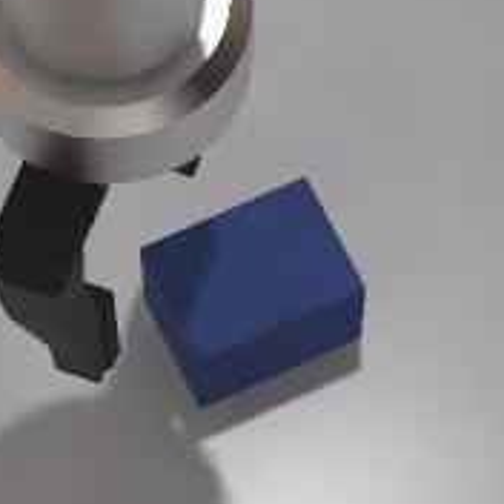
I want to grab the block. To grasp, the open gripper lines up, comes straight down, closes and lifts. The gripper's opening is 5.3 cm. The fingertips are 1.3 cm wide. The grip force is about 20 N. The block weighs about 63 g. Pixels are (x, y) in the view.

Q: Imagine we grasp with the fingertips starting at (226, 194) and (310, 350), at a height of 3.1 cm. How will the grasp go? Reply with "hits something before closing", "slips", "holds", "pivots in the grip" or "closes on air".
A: holds
